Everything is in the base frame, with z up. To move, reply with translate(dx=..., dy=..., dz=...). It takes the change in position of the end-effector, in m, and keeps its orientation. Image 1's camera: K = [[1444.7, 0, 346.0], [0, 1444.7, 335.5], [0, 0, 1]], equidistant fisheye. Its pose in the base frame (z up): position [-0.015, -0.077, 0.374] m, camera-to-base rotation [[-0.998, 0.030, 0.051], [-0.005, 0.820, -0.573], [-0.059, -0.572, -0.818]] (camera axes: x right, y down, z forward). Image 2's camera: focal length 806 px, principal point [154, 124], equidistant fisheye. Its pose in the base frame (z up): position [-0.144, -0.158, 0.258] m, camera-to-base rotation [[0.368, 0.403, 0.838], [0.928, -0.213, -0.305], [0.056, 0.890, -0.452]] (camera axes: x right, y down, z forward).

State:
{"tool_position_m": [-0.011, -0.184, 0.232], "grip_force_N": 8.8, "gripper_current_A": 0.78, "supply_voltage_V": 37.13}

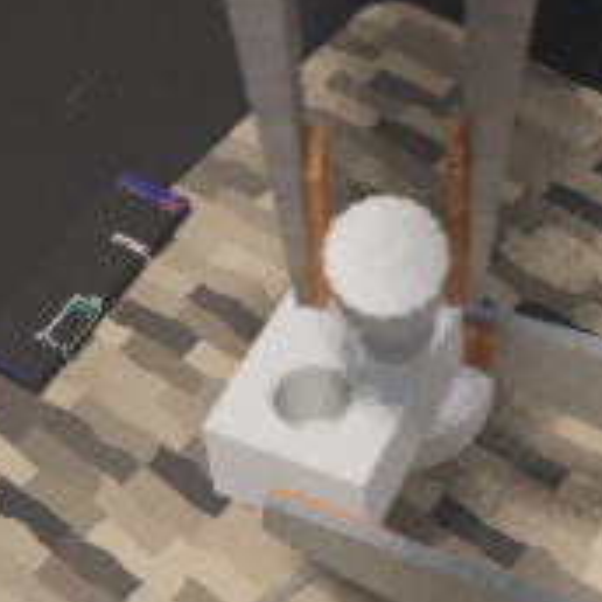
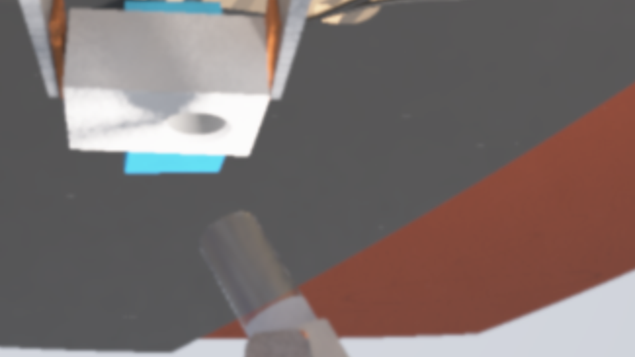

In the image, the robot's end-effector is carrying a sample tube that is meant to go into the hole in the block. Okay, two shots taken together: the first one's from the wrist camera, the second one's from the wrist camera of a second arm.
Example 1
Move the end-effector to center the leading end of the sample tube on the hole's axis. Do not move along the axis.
translate(dx=0.013, dy=-0.010, dz=0.000)

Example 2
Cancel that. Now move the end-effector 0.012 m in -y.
translate(dx=0.000, dy=-0.012, dz=0.000)

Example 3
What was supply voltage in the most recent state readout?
37.13 V
